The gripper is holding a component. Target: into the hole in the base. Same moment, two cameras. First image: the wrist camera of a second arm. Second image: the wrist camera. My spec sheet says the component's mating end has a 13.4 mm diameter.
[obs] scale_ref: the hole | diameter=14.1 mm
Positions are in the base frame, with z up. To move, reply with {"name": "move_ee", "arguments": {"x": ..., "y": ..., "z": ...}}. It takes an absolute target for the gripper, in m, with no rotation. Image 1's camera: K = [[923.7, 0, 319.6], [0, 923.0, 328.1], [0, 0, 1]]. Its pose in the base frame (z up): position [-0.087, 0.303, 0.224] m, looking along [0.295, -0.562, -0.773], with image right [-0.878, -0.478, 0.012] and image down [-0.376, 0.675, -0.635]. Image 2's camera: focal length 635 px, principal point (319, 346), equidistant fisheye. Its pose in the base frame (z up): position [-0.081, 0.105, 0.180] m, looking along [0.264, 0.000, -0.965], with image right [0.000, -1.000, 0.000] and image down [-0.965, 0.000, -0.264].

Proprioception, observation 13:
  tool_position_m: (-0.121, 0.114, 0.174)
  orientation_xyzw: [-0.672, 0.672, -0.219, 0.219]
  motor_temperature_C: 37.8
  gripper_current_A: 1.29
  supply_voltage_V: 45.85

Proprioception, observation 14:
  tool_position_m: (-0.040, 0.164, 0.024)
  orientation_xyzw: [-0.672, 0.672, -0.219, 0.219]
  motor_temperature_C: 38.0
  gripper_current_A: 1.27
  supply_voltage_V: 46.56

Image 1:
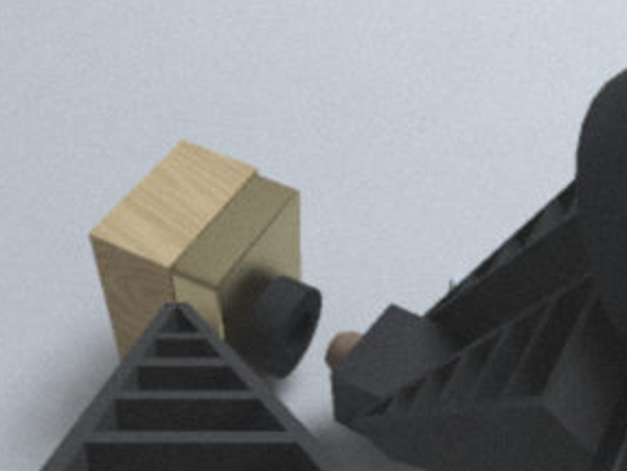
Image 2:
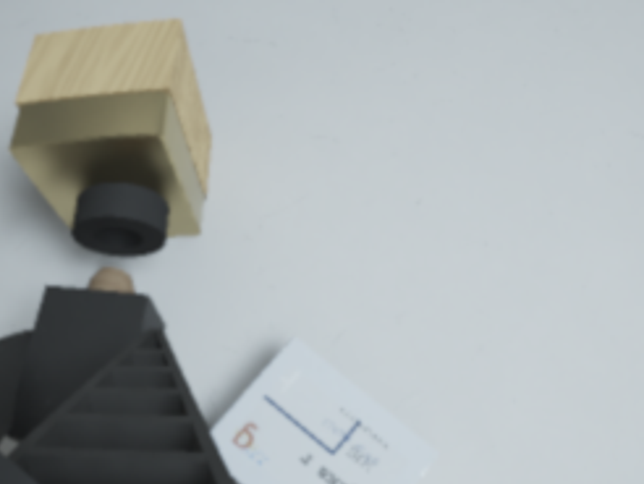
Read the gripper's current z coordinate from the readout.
0.024 m

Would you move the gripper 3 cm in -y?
{"name": "move_ee", "arguments": {"x": -0.040, "y": 0.134, "z": 0.024}}

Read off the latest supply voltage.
46.56 V
